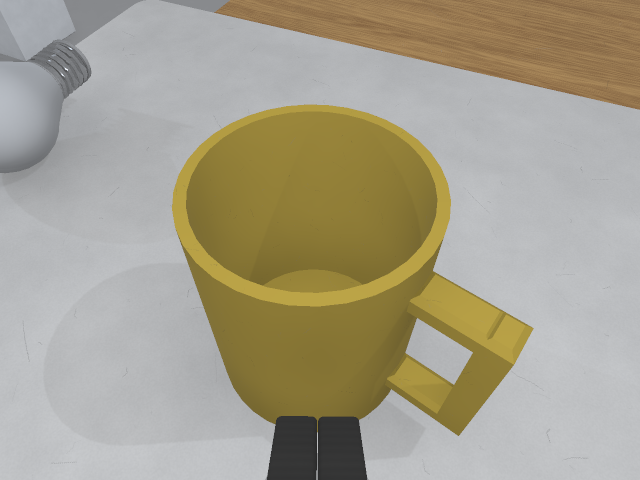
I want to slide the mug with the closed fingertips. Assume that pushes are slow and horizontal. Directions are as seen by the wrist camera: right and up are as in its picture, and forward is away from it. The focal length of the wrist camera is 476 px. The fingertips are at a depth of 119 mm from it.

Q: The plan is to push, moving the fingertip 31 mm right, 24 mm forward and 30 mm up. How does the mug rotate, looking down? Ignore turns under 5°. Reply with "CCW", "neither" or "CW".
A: CCW
